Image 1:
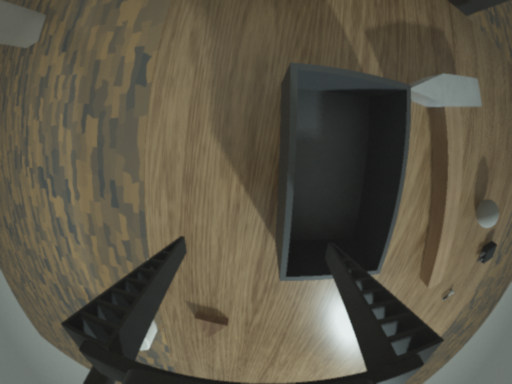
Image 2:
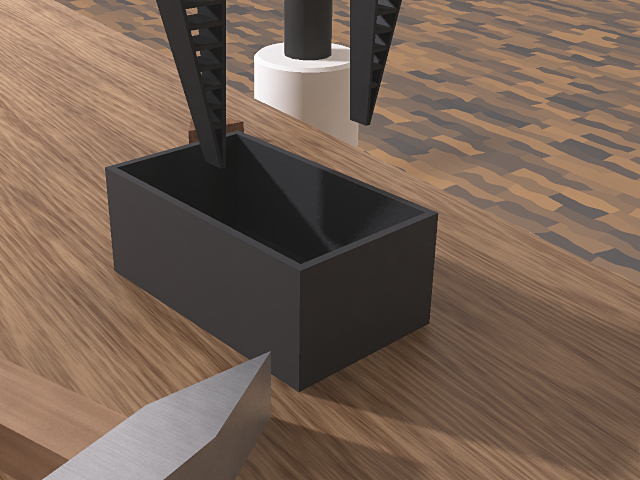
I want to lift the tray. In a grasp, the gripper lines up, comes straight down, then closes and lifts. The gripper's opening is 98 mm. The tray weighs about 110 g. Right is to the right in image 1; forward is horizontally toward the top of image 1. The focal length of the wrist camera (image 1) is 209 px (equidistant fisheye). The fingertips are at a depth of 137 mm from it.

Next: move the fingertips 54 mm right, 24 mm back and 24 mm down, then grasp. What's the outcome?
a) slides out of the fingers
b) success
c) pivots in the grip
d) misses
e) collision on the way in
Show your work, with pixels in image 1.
Open fingertips: [263, 256] and [370, 254]
Their height above the table: 29 mm
Way in: clear.
The fingers overlap it by 28 mm from their tips.
Width at the pads: 81 mm
Once gripped, the pads press on it head-on.
Weight: about 110 g
Center of mass: [334, 175], 68 mm horizontally from the middle of where it's gripped
The pads can hold that.
Answer: b

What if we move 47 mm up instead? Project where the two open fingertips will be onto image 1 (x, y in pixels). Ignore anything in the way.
[159, 288] and [349, 296]

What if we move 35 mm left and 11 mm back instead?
[147, 252] and [276, 264]

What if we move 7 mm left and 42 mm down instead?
[193, 219] and [305, 224]

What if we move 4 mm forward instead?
[184, 239] and [327, 244]

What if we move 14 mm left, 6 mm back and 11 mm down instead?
[174, 243] and [304, 250]

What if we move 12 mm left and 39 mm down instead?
[186, 221] and [300, 226]

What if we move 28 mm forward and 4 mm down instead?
[182, 204] and [330, 210]
